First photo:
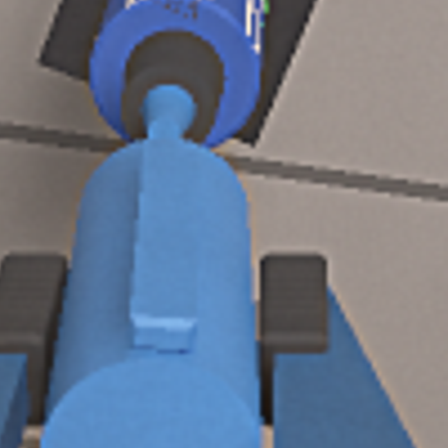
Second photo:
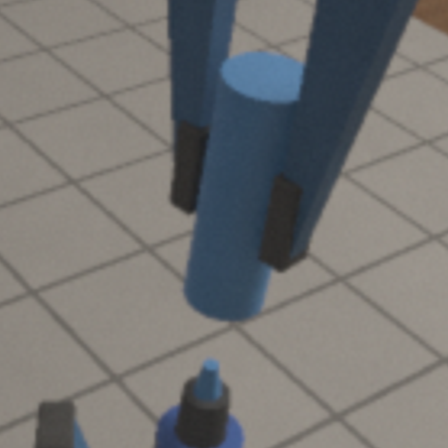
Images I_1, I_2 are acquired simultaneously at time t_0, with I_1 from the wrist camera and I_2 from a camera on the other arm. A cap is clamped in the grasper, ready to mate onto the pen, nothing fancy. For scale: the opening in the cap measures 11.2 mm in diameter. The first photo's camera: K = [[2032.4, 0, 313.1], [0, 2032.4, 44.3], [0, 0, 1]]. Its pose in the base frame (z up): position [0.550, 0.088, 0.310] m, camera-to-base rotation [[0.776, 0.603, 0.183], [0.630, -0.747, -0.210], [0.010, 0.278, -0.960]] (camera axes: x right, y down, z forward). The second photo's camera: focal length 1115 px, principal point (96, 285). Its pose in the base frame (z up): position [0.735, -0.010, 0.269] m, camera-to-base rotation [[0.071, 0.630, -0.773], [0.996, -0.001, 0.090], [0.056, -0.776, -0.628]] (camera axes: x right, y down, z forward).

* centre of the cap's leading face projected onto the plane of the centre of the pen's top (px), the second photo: (211, 370)
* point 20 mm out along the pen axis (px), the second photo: (224, 283)
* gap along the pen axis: 18.6 mm
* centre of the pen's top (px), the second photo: (211, 364)
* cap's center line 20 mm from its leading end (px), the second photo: (241, 206)
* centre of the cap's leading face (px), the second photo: (223, 295)
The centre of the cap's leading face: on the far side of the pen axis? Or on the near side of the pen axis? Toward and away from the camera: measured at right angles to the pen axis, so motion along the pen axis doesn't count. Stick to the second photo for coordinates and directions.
near side
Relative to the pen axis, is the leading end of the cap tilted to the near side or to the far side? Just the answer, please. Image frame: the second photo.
far side
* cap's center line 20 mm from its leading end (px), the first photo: (159, 309)
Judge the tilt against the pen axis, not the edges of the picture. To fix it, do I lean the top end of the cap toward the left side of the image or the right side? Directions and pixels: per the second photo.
Left side
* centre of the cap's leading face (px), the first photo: (164, 217)
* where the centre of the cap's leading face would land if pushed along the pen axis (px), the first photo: (175, 147)
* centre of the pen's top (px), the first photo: (163, 134)
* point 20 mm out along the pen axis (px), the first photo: (149, 208)
